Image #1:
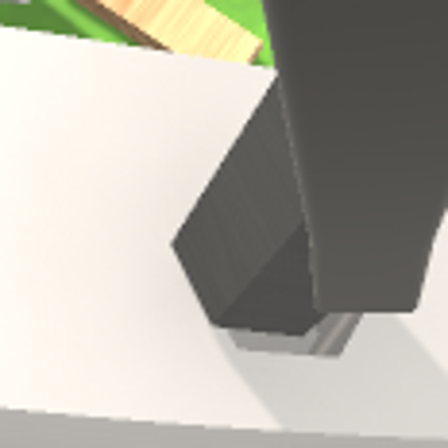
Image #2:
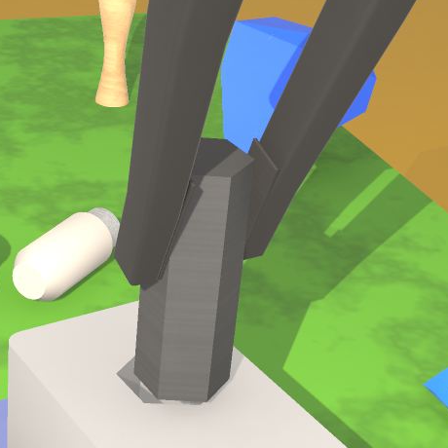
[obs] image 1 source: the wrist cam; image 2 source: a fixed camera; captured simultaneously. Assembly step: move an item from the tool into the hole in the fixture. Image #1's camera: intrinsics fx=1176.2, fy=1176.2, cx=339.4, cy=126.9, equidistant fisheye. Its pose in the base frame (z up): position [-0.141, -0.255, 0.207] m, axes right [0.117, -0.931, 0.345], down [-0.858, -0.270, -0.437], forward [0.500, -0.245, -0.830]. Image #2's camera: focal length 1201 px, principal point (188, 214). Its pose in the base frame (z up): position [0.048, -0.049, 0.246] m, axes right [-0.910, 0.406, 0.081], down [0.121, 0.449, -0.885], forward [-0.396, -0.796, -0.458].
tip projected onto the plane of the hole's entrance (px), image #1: (253, 264)
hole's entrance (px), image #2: (170, 375)
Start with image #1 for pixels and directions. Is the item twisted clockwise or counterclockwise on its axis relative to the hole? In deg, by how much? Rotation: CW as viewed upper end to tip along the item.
2° clockwise
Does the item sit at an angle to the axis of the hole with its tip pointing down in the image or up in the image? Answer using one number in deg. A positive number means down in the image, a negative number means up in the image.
0
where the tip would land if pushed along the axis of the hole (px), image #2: (180, 386)
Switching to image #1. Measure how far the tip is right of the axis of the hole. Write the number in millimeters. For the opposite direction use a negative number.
-5
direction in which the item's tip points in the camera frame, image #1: [-0.35, 0.44, 0.83]
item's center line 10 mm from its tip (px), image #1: (280, 231)
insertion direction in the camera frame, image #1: [-0.35, 0.44, 0.83]
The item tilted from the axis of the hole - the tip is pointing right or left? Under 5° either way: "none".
none
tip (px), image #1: (259, 256)
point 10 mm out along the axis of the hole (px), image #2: (173, 345)
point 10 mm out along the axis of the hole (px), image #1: (310, 244)
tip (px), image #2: (181, 376)
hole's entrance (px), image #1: (288, 268)
